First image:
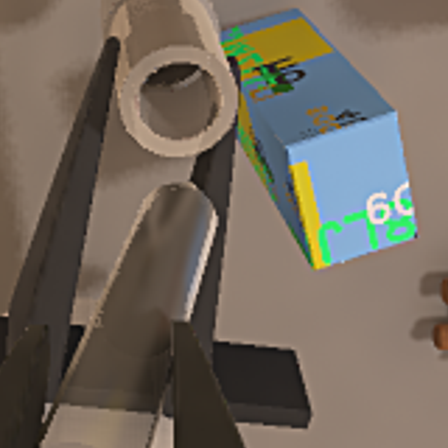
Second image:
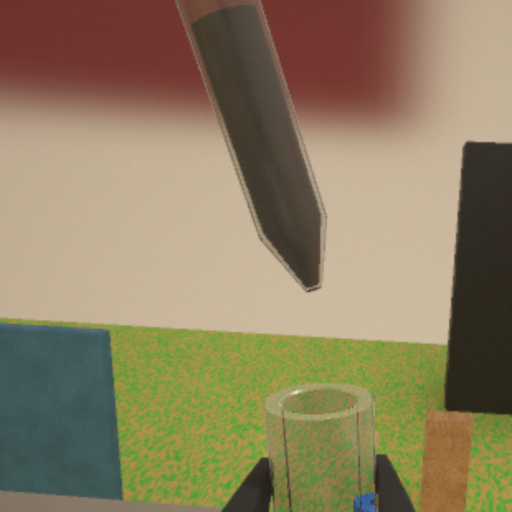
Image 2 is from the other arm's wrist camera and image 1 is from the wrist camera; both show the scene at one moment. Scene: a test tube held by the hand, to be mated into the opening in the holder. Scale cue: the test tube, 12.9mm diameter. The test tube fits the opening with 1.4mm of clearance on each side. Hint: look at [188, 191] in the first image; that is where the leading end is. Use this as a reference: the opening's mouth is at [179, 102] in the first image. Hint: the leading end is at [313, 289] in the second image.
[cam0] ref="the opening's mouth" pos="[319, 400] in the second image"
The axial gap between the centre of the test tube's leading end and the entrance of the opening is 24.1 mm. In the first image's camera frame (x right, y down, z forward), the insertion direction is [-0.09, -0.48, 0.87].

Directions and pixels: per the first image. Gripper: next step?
Swing the test tube's back end 13.7 degrees to the right and 6.3 degrees further from the camera, pivoting on its leading end. Shift the test tube 2.3 mm to the right and 6.3 mm nearer to the camera. Then slide it straight in.
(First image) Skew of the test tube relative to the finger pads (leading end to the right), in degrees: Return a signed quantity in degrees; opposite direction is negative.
10.2
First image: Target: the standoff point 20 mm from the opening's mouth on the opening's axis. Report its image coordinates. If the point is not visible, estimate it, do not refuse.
[190, 146]
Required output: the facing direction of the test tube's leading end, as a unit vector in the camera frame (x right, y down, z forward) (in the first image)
[0.17, -0.43, 0.88]
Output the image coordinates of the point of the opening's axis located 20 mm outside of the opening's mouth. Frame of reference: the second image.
[313, 304]
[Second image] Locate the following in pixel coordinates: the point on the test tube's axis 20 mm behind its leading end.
[277, 180]
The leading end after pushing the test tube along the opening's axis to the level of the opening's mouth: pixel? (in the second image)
[320, 411]
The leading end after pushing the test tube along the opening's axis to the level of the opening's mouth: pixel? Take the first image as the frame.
[175, 135]
